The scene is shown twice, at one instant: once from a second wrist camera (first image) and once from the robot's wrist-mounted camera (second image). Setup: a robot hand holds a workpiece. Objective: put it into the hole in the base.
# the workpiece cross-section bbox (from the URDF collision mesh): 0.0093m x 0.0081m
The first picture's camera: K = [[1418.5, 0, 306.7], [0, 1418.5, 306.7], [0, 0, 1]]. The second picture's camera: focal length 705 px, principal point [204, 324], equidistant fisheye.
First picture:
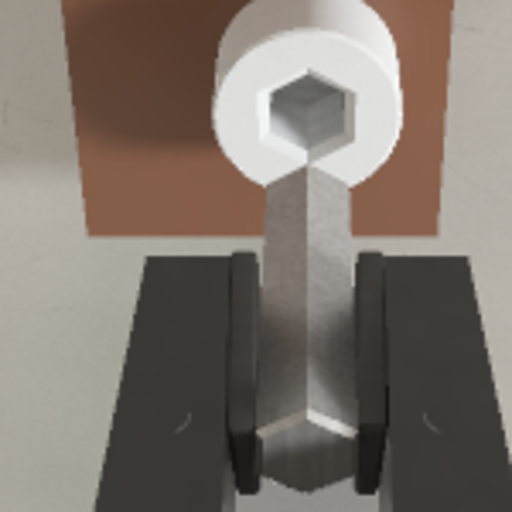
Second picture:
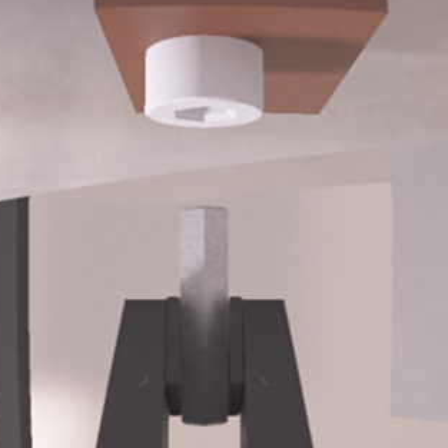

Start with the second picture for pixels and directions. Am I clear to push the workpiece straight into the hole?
Yes. It's lined up and straight, so slide it straight in.
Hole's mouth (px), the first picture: [307, 117]
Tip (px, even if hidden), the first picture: [307, 200]
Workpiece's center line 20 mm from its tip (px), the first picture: [307, 323]
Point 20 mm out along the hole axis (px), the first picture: [307, 219]
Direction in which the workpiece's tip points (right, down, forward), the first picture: [0.00, -0.60, 0.80]
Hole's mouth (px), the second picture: [204, 114]
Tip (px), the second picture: [204, 208]
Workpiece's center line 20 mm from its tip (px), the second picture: [204, 323]
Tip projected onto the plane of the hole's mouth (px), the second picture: [204, 114]
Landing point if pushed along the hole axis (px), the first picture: [307, 117]
